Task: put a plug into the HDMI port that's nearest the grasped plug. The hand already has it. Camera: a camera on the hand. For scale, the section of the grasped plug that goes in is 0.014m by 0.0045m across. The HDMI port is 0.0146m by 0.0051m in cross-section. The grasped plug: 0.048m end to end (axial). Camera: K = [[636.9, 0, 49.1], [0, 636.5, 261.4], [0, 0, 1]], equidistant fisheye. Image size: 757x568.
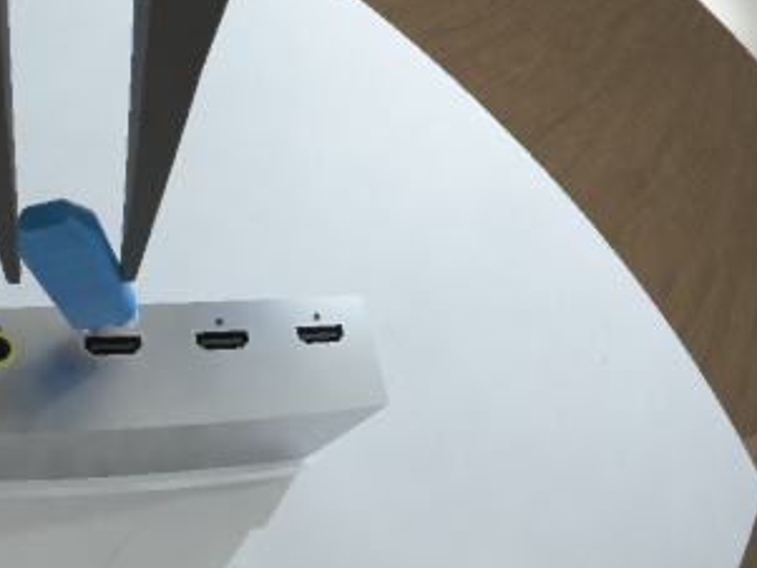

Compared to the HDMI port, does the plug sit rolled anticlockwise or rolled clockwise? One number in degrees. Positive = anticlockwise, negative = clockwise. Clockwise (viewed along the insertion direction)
-3
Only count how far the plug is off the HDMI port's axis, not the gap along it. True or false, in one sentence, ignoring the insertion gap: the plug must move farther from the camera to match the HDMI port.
False, it must not move farther from the camera.
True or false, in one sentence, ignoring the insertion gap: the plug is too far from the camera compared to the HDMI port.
True, it is too far from the camera.
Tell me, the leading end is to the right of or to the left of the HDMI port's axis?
Left
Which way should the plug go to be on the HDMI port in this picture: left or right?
right
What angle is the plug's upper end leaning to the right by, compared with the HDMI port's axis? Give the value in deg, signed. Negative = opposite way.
-21
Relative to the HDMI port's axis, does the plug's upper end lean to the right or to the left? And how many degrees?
Left, 21°
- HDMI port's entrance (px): (113,345)
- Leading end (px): (111,325)
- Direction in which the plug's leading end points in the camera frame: [0.34, 0.50, 0.79]
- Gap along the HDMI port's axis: 0.0049 m
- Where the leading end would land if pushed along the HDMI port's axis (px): (109,333)
